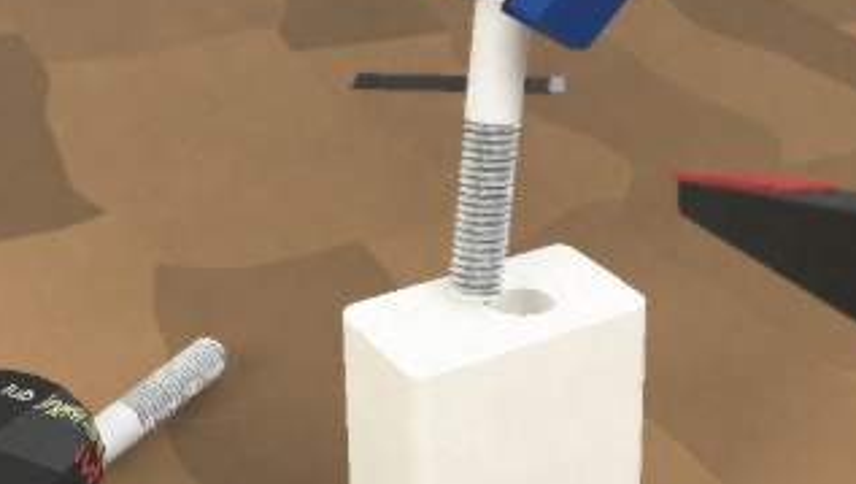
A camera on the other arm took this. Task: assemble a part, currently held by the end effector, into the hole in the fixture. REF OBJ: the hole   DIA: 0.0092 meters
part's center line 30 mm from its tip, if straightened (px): [473, 94]
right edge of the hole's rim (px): [554, 294]
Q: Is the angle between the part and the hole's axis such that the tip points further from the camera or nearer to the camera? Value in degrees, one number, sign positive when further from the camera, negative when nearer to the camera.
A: -12
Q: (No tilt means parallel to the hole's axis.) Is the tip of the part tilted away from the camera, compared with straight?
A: No
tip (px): [475, 292]
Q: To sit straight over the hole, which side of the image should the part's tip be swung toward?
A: Right
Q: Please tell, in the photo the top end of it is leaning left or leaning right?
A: right
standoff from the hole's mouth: 1.2 mm
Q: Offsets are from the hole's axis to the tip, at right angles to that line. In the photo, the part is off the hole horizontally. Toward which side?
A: The left side
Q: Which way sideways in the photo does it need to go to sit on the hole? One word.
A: right
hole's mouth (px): [522, 294]
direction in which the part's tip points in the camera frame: [-0.10, 0.99, 0.14]
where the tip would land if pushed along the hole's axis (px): [475, 300]
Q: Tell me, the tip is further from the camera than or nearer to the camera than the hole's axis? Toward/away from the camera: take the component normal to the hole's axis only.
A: nearer
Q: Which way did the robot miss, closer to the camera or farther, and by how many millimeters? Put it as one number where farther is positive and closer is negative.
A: -1.4 mm
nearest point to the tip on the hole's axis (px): [522, 287]
